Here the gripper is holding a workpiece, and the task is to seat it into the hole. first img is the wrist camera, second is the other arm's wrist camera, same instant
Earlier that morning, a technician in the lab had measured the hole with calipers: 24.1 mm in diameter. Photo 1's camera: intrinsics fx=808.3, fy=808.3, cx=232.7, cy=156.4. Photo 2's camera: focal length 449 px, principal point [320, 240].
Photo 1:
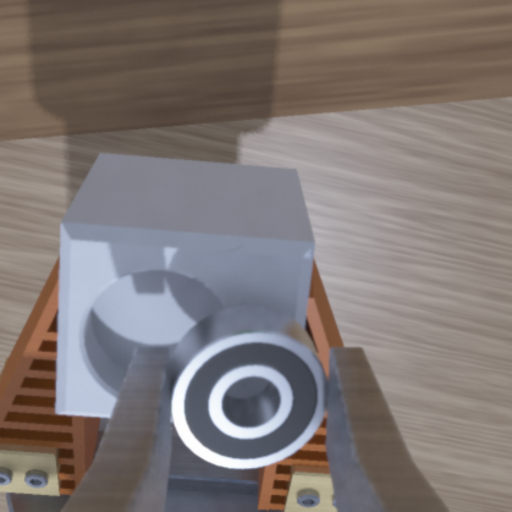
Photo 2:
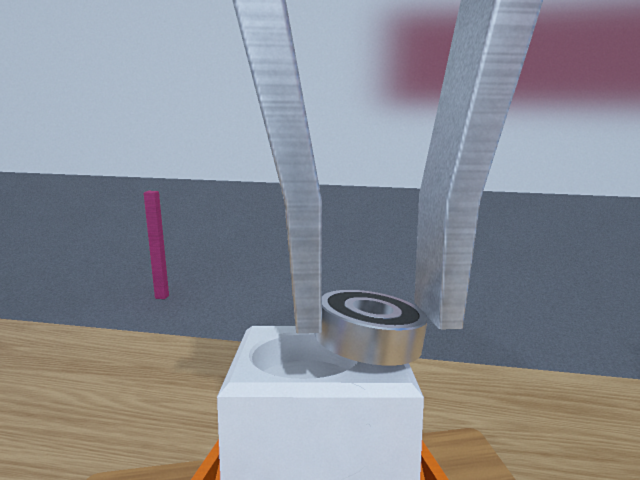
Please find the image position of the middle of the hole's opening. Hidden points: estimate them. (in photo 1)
[158, 340]
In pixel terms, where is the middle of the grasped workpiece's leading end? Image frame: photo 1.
[243, 373]
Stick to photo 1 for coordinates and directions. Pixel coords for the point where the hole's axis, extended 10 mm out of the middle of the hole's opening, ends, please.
[152, 374]
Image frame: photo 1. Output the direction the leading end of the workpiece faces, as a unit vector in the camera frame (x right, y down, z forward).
[-0.13, -0.30, 0.94]
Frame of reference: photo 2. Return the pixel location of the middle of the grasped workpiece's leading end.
[367, 339]
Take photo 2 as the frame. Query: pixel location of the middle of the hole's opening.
[305, 352]
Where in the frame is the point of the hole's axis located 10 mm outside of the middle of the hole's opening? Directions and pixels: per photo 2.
[305, 310]
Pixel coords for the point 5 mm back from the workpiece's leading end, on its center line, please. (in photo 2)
[371, 318]
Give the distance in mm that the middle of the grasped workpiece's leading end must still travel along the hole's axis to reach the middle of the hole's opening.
4.0 mm
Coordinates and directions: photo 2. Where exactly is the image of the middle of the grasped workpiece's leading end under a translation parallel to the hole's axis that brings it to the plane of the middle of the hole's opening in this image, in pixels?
[367, 356]
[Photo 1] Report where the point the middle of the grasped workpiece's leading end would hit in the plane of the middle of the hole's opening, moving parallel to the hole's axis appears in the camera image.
[243, 360]
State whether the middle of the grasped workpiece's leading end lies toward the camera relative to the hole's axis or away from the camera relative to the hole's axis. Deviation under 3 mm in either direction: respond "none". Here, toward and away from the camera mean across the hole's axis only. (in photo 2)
none
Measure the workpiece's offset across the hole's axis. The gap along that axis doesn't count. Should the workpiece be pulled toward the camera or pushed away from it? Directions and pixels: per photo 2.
pushed
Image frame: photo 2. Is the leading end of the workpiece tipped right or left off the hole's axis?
left
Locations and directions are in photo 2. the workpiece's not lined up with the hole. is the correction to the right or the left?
to the left
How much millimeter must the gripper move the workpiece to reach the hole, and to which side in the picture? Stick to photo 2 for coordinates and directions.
14.0 mm to the left
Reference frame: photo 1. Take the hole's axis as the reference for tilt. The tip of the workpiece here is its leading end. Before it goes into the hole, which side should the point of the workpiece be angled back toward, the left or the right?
It should be angled back toward the right.
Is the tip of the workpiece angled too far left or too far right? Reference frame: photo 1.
Too far left
